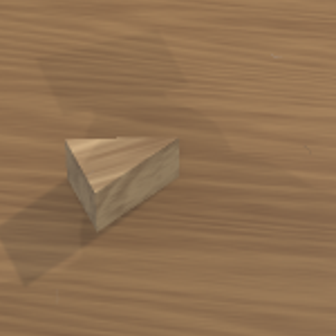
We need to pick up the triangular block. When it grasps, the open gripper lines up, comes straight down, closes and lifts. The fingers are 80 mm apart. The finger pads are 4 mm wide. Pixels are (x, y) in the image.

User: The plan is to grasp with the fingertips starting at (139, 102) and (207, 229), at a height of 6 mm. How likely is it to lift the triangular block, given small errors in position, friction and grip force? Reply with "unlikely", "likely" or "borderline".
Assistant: likely
